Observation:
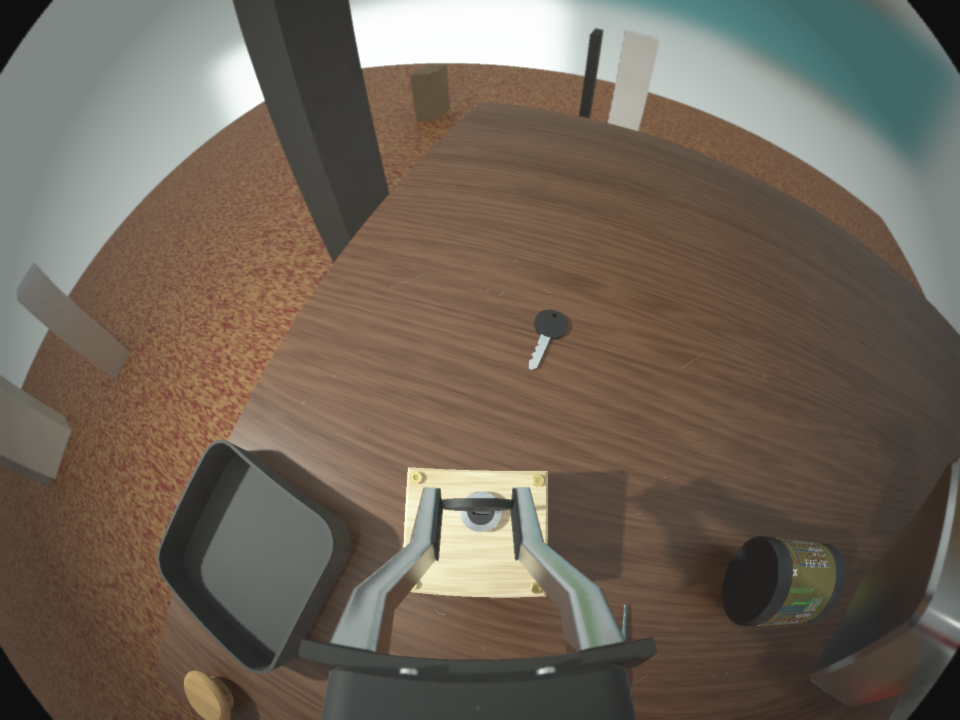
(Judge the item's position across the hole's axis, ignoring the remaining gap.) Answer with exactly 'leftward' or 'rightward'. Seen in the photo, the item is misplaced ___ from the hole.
rightward
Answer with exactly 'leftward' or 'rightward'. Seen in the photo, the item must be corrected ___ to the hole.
leftward
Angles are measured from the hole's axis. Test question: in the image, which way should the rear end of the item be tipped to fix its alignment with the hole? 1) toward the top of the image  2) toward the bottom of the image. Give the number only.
2
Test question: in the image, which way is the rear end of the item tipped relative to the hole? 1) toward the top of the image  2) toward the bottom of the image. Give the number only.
1
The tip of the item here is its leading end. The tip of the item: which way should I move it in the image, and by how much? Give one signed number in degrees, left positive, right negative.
4.1°
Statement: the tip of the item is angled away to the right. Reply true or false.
true
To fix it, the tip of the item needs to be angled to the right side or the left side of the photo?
It needs to be angled to the left side.
